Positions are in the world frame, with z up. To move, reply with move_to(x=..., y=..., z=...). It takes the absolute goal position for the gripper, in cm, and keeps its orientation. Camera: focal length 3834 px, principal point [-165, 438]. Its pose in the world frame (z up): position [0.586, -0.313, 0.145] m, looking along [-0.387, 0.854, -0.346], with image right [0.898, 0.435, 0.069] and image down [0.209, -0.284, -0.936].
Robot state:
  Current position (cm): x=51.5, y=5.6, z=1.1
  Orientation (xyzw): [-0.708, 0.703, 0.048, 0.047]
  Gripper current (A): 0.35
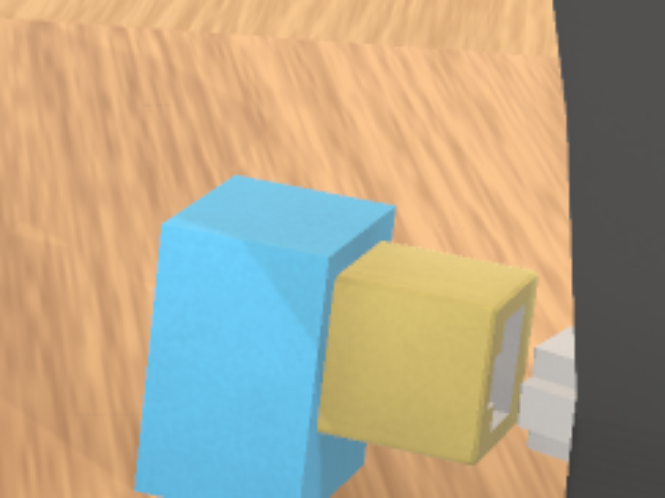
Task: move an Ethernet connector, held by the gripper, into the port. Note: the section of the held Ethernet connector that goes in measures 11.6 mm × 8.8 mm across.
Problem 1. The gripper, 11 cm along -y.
move_to(x=51.5, y=-5.4, z=1.1)
